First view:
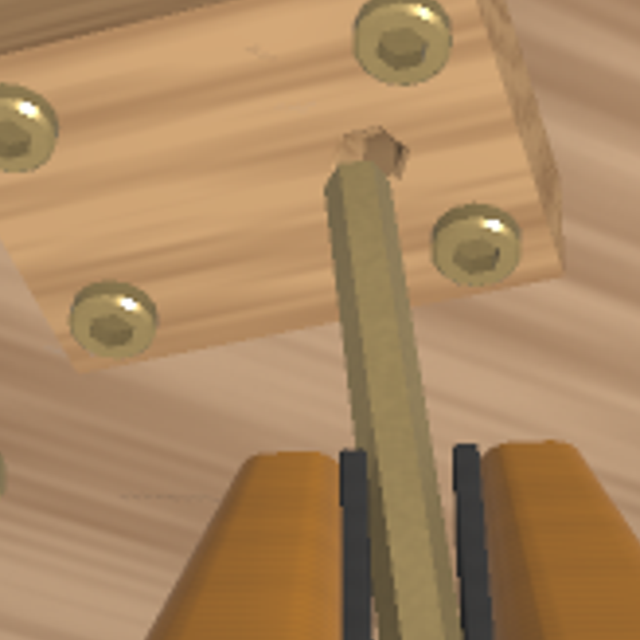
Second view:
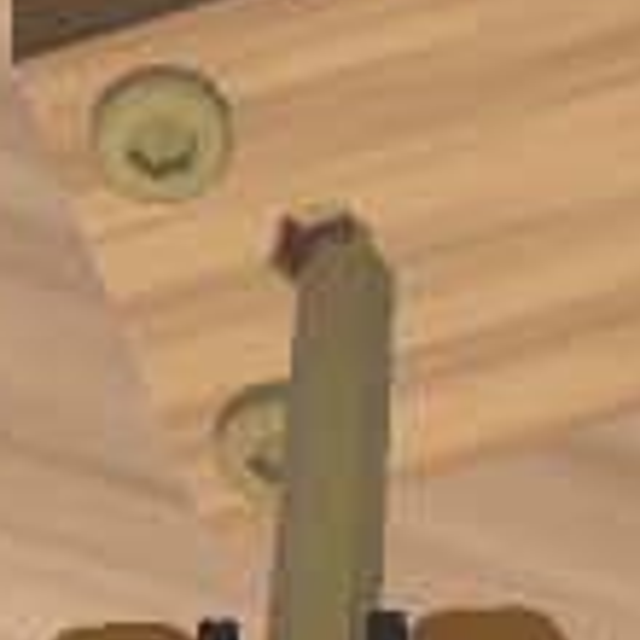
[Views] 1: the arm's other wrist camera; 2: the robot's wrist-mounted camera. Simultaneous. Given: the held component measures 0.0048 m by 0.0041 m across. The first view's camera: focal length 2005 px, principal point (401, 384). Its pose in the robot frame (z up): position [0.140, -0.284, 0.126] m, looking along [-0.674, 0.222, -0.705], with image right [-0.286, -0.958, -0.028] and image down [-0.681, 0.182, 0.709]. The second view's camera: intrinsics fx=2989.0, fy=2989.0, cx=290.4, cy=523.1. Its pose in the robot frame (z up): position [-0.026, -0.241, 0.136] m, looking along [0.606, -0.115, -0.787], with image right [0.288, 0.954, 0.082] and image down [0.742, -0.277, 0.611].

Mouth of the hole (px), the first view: (369, 159)
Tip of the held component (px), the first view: (356, 181)
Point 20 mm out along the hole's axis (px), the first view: (357, 352)
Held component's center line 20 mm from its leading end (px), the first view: (384, 378)
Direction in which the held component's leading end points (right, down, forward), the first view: [-0.11, -0.70, 0.70]
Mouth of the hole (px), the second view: (325, 247)
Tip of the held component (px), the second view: (347, 274)
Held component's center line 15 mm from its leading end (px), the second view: (334, 458)
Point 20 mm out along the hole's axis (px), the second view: (367, 491)
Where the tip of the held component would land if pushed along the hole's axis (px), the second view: (342, 246)
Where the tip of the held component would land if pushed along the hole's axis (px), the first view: (358, 159)
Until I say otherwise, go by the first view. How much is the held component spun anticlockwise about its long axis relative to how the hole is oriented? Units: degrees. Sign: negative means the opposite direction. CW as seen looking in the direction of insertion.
-15
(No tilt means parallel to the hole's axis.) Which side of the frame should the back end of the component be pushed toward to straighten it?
Left
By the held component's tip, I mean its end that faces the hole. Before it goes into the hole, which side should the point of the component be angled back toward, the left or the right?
It should be angled back toward the right.
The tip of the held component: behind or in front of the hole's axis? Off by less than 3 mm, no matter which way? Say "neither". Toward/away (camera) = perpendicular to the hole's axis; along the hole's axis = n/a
neither
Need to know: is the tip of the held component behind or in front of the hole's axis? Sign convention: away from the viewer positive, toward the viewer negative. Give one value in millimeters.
0.1
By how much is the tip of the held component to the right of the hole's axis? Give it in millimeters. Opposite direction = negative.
-0.8
